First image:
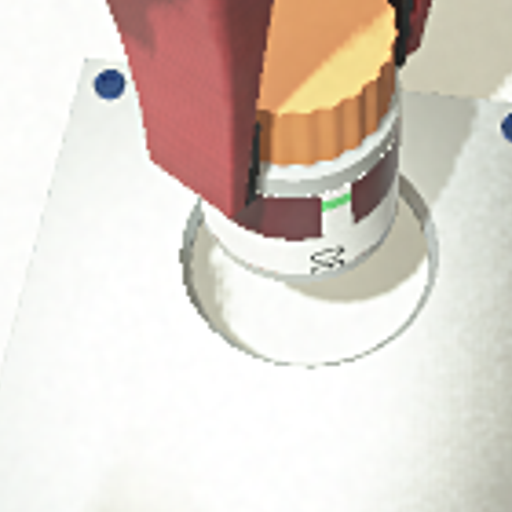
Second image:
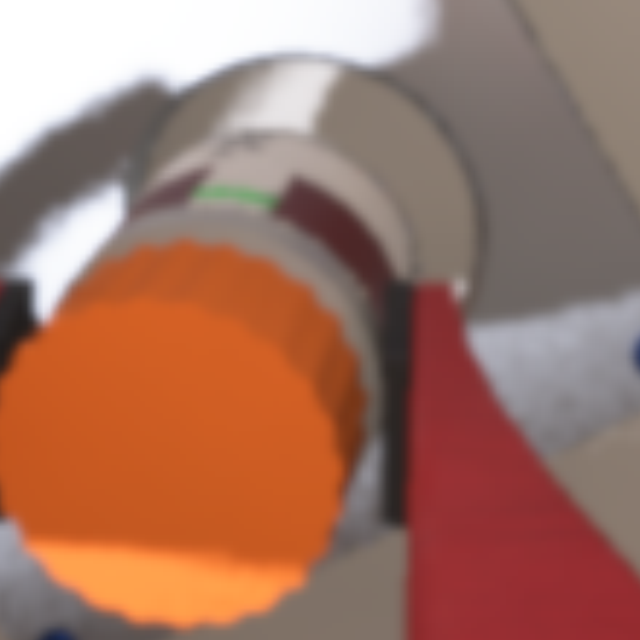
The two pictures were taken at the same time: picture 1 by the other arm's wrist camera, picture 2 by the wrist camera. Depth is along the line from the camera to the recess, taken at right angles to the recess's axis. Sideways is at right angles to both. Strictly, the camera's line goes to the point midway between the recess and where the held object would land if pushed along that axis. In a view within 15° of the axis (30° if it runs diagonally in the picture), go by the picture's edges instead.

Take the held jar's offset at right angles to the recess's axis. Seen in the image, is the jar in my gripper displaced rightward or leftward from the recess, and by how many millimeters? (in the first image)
Leftward, 0.9 mm
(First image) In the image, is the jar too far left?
Yes
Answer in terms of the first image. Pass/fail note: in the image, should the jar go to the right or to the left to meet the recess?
To the right
